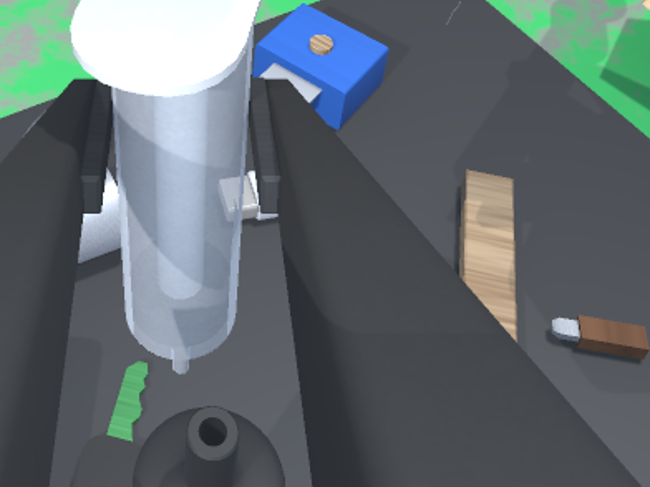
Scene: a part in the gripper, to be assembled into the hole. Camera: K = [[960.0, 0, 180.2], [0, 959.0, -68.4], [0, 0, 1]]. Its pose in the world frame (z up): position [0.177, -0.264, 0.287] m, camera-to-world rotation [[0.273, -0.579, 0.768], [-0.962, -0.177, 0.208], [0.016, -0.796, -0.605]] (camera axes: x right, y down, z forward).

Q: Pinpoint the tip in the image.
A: (180, 365)
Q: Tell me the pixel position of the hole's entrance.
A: (212, 431)
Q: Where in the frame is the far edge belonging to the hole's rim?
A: (213, 417)
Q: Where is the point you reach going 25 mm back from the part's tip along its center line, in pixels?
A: (180, 284)
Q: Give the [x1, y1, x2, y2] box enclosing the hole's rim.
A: [198, 417, 227, 446]
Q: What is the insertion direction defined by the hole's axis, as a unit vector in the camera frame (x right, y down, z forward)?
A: [-0.02, 0.80, 0.61]
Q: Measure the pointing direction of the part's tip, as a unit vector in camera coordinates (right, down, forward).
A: [0.00, 0.80, 0.60]
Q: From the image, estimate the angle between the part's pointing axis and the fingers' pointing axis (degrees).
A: 72.4
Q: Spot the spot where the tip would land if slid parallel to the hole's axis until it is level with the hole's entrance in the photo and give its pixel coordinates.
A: (179, 409)
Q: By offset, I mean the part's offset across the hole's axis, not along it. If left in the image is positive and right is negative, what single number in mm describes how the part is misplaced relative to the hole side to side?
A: +6.3 mm
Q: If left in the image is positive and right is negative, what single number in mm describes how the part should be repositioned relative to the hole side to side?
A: -6.3 mm
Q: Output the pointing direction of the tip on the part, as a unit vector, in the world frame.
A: [0.00, -0.02, -1.00]
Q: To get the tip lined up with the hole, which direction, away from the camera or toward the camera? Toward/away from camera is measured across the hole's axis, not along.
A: Toward
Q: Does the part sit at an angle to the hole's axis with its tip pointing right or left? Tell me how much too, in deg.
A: 0.9 degrees right
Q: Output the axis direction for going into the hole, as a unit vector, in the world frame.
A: [0.00, 0.00, -1.00]
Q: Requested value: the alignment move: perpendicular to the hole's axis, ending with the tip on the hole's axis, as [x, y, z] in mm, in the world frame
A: [-2.2, -7.0, 0.0]
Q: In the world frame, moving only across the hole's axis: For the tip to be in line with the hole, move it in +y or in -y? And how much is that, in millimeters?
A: 7.0 mm -y
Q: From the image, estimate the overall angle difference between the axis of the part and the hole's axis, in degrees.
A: 0.9
